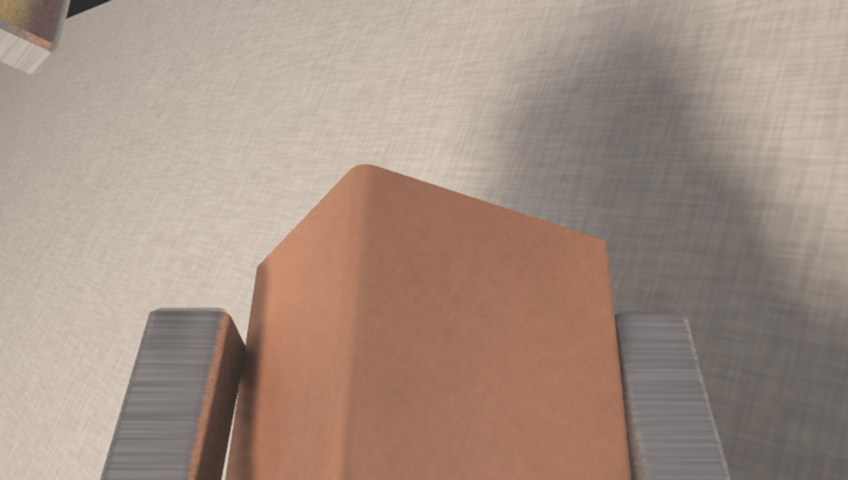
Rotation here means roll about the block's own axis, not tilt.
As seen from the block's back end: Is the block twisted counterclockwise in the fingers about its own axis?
No
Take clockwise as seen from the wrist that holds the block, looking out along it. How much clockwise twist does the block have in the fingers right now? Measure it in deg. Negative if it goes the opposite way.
30
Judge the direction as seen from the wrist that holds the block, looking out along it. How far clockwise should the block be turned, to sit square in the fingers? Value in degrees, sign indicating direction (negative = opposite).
-30
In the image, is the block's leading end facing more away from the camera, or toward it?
Away
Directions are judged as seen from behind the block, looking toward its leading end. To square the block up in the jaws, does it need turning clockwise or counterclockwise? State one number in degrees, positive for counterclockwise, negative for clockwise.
30
